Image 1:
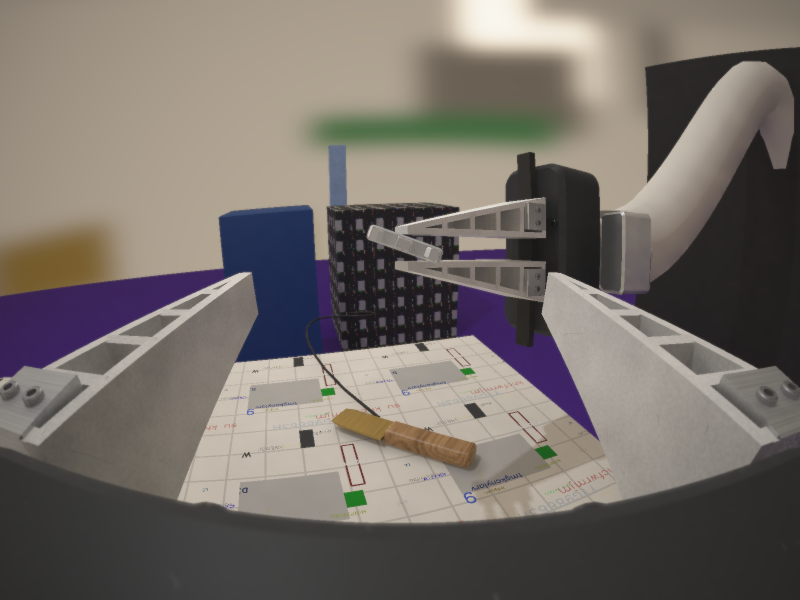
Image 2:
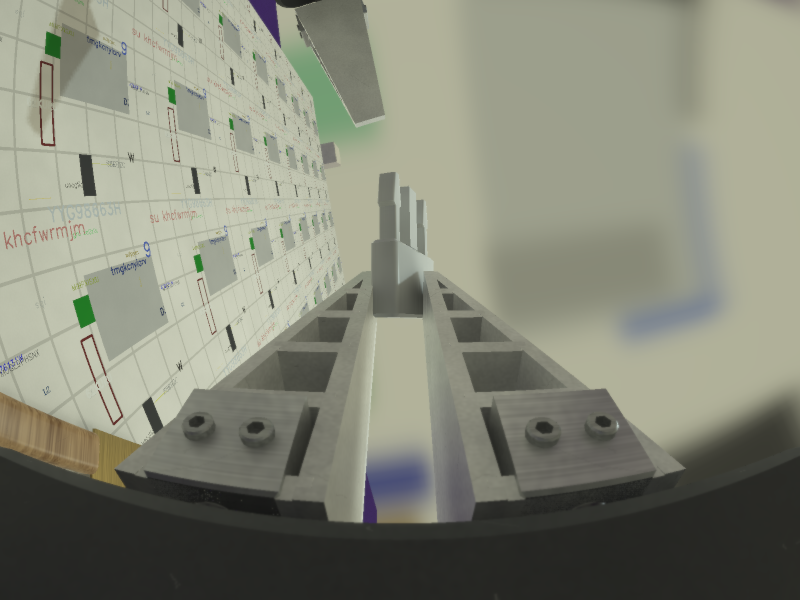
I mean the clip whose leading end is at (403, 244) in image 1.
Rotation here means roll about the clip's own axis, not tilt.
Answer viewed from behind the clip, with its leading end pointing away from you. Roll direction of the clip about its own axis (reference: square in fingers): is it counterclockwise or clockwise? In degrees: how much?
counterclockwise, 20 deg
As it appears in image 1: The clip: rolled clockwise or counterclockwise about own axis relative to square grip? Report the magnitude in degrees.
clockwise, 20 deg
